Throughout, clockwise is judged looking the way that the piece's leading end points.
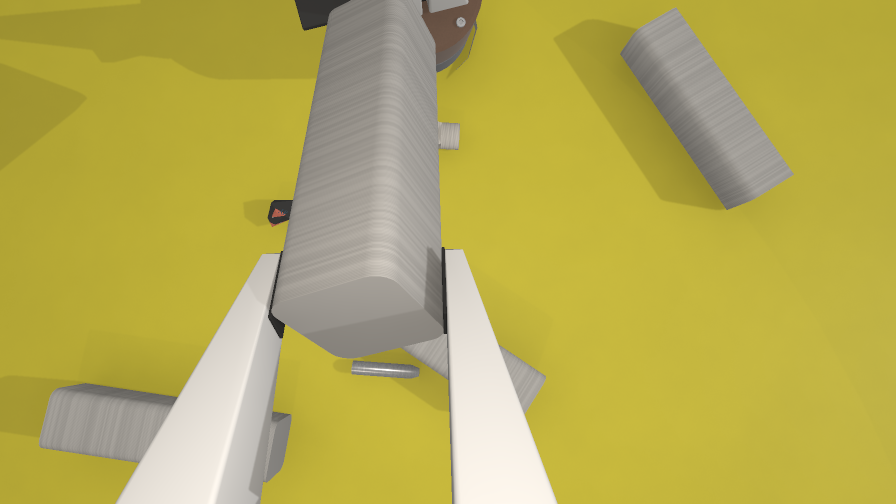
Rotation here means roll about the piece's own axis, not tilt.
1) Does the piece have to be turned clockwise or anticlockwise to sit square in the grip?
Clockwise
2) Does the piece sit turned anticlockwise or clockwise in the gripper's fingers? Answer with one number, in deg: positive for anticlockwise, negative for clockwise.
25
